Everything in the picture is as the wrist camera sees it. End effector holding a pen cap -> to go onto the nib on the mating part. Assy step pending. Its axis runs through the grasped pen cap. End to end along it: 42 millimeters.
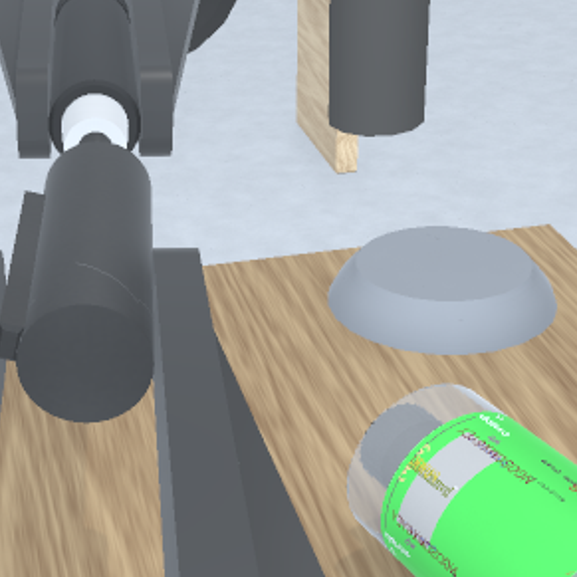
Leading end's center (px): [98, 190]
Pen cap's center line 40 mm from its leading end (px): [85, 352]
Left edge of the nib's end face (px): [85, 164]
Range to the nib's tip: 17.8 cm
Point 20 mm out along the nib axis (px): [97, 222]
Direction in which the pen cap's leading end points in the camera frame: [0.03, -0.51, 0.86]
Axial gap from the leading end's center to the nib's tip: 15.8 mm
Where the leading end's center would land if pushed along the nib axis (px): [96, 146]

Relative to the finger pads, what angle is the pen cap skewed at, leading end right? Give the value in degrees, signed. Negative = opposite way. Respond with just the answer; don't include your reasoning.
1

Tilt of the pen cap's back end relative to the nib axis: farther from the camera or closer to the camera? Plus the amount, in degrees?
Farther, 1°

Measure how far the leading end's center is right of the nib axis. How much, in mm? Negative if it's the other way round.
0.2

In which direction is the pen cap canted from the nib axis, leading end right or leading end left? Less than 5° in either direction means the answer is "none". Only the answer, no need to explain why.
none
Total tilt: 3°
